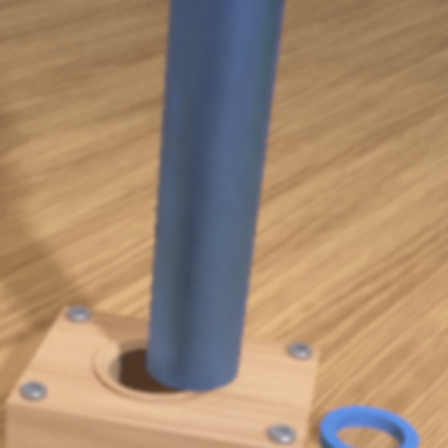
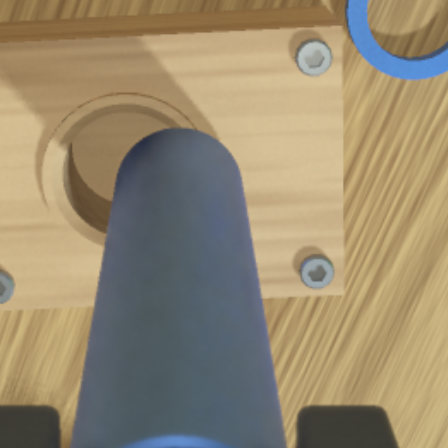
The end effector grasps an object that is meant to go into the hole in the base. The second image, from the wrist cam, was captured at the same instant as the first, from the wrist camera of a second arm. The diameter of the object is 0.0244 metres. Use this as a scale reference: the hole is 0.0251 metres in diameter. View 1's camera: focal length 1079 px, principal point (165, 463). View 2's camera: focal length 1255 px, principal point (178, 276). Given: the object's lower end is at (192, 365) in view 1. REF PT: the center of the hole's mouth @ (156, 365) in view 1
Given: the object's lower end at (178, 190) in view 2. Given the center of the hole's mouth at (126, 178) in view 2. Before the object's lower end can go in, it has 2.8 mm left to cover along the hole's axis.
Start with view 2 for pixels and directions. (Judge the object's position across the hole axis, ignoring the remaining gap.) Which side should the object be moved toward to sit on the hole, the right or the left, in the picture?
left

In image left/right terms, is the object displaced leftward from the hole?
No

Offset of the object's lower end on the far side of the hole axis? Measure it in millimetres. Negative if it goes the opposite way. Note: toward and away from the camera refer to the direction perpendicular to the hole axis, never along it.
0.7

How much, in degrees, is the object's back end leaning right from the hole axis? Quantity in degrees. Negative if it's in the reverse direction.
0

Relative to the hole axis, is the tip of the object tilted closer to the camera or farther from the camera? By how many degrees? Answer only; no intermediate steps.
1 degree closer

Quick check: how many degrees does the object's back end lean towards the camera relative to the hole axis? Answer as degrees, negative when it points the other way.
-1

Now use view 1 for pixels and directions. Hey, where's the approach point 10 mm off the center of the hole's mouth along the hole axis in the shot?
(158, 332)

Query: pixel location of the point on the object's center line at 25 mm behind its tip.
(200, 279)

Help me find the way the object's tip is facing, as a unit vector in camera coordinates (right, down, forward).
[-0.07, 0.80, 0.60]

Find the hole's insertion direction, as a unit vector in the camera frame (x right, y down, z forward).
[-0.07, 0.81, 0.59]

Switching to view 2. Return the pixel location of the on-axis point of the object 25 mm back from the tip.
(178, 231)

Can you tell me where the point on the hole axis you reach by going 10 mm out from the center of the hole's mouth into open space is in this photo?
(124, 192)

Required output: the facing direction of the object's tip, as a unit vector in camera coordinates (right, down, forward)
[0.00, -0.35, 0.94]

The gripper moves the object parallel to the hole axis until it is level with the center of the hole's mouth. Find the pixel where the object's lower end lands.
(178, 186)

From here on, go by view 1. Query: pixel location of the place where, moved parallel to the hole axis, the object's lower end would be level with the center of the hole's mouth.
(191, 375)

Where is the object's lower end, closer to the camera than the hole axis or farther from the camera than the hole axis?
Closer

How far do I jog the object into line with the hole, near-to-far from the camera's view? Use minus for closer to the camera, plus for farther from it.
+3.5 mm
